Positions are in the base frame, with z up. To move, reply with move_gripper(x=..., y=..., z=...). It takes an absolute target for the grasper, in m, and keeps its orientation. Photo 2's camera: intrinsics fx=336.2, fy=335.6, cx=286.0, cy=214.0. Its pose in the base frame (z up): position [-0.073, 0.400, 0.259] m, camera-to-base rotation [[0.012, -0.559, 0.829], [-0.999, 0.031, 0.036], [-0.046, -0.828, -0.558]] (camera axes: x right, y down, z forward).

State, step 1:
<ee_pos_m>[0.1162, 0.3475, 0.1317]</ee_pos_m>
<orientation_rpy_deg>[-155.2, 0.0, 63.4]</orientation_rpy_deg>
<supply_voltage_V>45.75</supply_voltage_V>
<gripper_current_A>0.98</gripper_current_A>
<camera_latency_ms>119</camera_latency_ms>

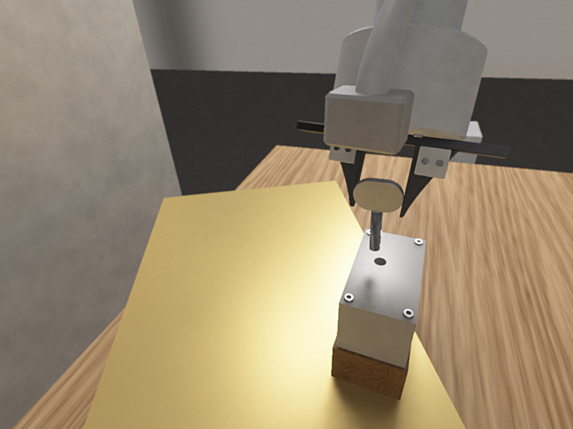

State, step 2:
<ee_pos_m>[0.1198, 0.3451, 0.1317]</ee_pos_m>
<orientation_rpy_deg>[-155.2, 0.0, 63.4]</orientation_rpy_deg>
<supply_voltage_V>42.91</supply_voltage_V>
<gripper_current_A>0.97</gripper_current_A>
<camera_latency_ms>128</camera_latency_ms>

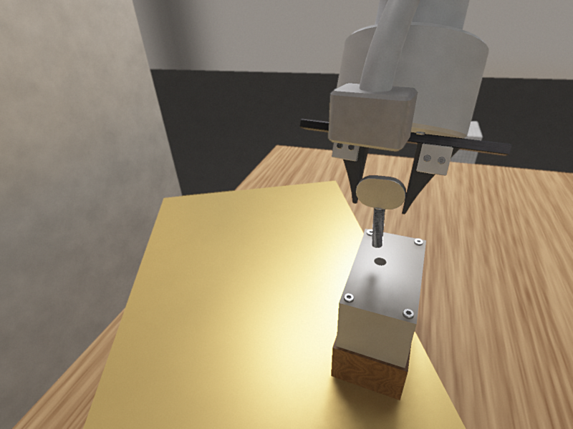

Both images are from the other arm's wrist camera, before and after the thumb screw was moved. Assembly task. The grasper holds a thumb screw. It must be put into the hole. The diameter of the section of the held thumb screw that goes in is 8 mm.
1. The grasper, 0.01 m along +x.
move_gripper(x=0.1298, y=0.3451, z=0.1317)
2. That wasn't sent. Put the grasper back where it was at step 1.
move_gripper(x=0.1162, y=0.3475, z=0.1317)
